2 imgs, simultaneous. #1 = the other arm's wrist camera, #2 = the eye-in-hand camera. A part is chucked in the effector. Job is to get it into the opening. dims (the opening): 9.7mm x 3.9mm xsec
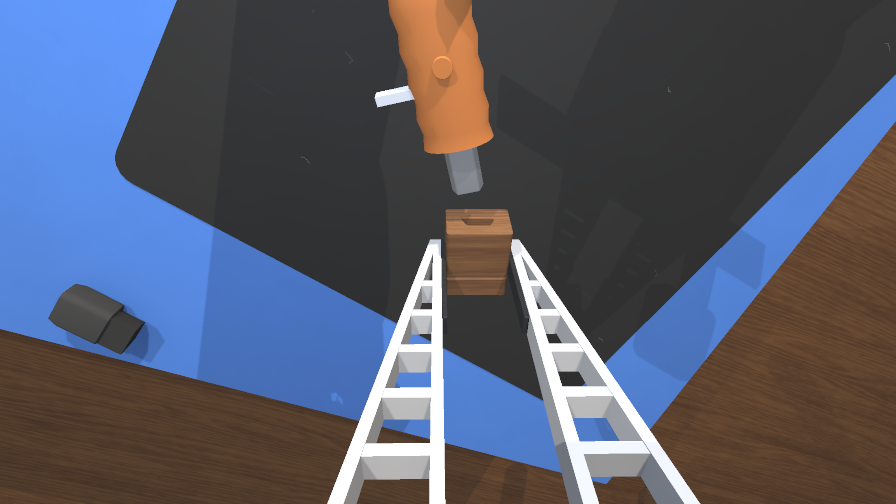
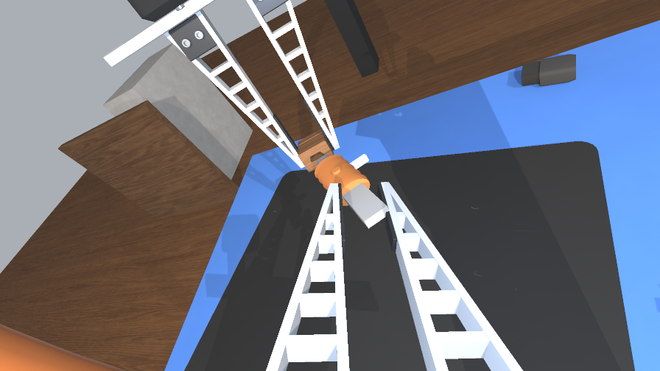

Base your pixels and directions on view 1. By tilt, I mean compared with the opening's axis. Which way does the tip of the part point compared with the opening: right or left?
Right
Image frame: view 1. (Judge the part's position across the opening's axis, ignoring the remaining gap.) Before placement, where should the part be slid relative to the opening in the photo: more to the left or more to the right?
It should be slid more to the right.
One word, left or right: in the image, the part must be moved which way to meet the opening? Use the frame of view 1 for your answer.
right
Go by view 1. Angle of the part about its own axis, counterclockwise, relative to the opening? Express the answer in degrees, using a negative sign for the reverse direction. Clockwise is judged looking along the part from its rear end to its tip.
-0.1
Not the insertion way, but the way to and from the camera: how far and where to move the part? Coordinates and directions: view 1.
1.9 mm farther from the camera
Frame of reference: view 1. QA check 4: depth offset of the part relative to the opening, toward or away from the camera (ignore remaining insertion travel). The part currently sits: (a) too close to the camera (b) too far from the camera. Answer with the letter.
a
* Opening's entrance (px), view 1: x=478, y=221
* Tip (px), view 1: x=468, y=190
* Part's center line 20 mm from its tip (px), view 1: x=454, y=124
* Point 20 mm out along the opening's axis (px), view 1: x=482, y=161
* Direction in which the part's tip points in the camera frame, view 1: [0.20, 0.78, 0.60]
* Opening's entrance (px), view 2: x=316, y=156
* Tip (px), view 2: x=322, y=159
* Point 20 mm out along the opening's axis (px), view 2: x=319, y=170
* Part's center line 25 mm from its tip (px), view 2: x=335, y=173
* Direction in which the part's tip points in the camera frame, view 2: [-0.30, -0.36, 0.88]
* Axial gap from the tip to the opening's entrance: 11.7 mm
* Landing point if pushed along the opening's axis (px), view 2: x=320, y=152
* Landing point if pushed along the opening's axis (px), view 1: x=466, y=224
